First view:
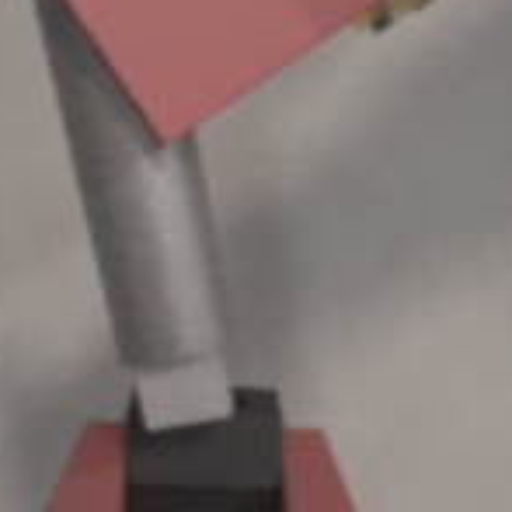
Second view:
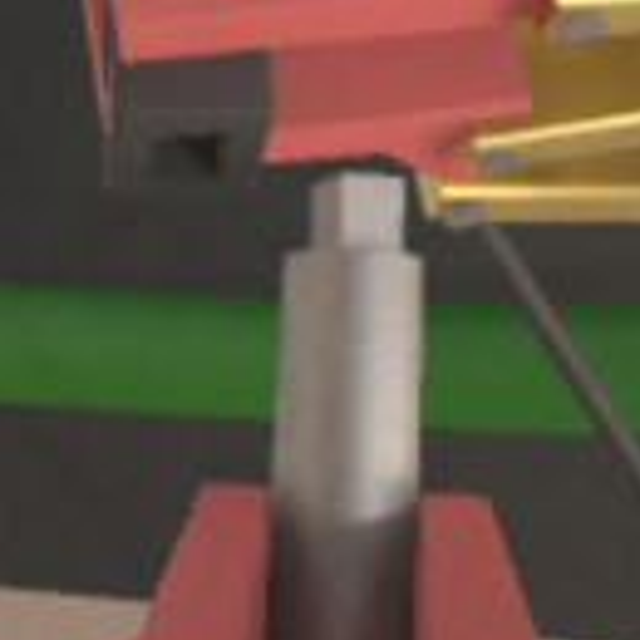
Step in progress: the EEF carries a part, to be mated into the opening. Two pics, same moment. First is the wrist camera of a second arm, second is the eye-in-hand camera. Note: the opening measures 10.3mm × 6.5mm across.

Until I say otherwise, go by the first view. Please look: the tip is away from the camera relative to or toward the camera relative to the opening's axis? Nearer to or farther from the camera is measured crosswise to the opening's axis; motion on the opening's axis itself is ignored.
toward
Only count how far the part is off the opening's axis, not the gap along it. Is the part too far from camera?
No
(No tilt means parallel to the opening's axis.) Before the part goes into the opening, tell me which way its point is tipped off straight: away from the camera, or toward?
Toward
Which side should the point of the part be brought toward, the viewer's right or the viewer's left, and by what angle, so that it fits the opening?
The viewer's left, 14.5°
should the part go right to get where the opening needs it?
yes
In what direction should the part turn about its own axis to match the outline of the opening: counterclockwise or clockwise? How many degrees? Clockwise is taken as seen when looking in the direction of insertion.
counterclockwise, 12.4 degrees
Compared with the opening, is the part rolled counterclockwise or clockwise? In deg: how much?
clockwise, 12.4 degrees
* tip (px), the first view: [195, 417]
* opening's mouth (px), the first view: [205, 399]
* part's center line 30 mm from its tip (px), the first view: [130, 132]
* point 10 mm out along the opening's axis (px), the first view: [207, 314]
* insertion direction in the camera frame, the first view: [-0.03, 1.00, 0.09]
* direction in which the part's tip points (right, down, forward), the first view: [0.22, 0.98, 0.00]
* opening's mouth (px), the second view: [188, 157]
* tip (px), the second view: [355, 181]
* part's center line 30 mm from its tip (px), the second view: [343, 523]
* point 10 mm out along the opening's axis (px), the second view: [193, 263]
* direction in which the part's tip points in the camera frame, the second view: [0.04, -0.98, 0.19]
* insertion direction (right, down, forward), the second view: [-0.07, -0.91, 0.42]
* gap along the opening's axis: 0.20 cm
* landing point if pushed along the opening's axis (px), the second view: [353, 161]
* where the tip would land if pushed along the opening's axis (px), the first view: [194, 436]
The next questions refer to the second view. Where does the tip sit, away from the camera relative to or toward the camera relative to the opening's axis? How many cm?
away, 0.33 cm
